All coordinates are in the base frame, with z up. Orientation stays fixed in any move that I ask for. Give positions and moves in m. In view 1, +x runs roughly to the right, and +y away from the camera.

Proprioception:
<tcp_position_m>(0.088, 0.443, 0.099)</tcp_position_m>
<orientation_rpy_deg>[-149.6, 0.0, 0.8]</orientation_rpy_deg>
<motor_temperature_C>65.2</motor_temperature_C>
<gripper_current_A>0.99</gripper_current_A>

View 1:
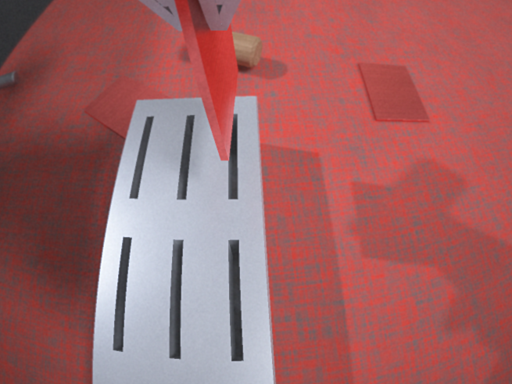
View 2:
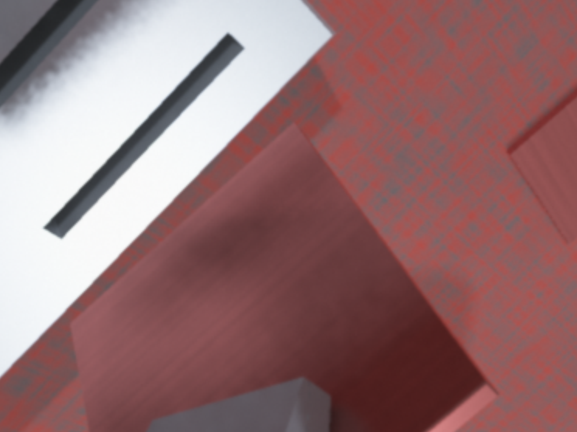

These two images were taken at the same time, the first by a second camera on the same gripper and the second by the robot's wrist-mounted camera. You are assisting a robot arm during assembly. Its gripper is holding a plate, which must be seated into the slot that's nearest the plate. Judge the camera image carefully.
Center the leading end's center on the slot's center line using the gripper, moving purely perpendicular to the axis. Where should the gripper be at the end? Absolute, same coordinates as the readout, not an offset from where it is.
(0.087, 0.443, 0.099)
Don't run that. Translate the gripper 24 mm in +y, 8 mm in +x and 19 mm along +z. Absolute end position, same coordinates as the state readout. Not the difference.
(0.096, 0.467, 0.118)
